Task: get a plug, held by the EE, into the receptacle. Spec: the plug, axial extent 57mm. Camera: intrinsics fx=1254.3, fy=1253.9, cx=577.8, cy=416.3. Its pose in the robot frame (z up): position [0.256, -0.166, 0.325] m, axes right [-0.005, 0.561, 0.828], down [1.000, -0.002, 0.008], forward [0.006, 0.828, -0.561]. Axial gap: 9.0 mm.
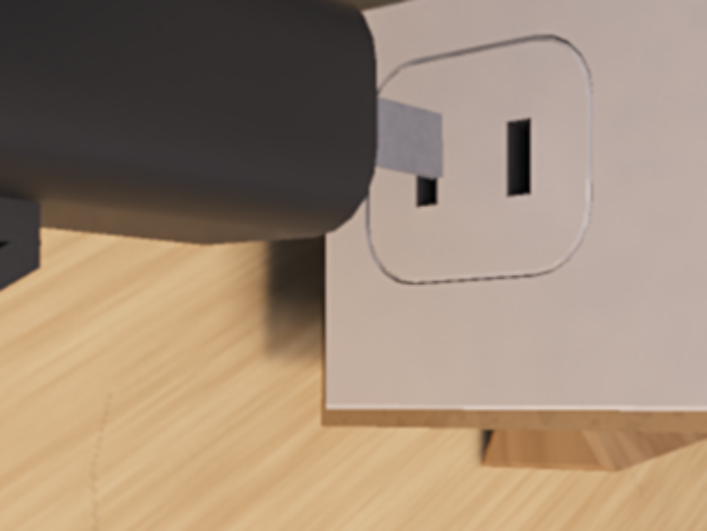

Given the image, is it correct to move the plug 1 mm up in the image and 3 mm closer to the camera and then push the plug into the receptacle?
Not yet. Tilt the plug's tail end 2 degrees farther from the camera, pivoting on its tip. Then make that move, and push it straight in.

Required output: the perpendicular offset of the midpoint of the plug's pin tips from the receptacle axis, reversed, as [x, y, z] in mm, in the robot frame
[0.0, 0.0, 3.4]

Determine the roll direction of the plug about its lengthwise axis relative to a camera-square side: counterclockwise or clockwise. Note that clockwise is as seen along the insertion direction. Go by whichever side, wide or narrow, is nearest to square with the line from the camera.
counterclockwise

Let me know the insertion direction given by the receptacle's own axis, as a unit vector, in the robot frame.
[0.00, 1.00, 0.00]

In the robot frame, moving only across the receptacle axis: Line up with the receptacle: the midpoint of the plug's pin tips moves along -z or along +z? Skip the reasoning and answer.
+z

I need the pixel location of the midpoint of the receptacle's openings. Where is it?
(471, 164)

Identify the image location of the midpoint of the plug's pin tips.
(391, 152)

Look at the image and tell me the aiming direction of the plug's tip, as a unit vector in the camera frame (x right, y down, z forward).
[0.54, -0.03, 0.84]

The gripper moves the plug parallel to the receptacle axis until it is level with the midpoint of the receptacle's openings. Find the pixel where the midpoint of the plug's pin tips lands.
(447, 167)

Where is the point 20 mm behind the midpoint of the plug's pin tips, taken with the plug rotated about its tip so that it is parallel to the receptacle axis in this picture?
(240, 115)
